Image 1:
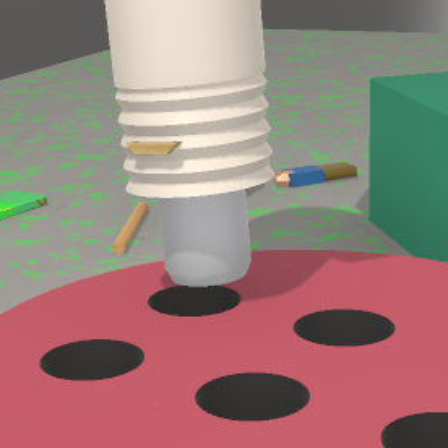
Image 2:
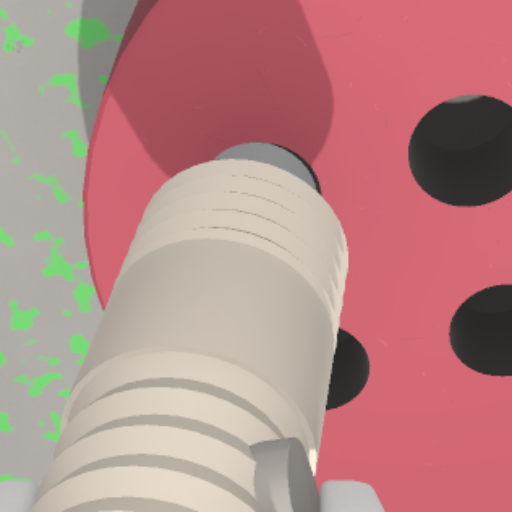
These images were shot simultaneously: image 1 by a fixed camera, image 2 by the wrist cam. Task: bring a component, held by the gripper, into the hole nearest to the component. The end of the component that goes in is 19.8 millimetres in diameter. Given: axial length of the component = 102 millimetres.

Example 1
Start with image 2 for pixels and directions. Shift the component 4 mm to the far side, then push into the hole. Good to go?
Not yet. Tilt the component's rear end 5° right, pivoting on its tip. Then make that move, and push it straight in.
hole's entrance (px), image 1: (194, 299)
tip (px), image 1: (209, 275)
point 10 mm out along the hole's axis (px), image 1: (192, 258)
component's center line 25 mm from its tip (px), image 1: (198, 168)
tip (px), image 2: (261, 187)
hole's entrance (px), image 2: (261, 197)
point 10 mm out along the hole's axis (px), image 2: (258, 225)
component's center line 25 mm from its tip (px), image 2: (240, 264)
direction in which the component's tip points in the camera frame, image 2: [0.09, -0.60, 0.79]
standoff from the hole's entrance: 5 mm
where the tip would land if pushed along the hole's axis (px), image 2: (263, 174)
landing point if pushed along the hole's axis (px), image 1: (210, 295)

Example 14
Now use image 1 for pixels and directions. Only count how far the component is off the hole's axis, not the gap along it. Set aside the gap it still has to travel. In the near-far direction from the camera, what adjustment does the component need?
Move it nearer the camera.
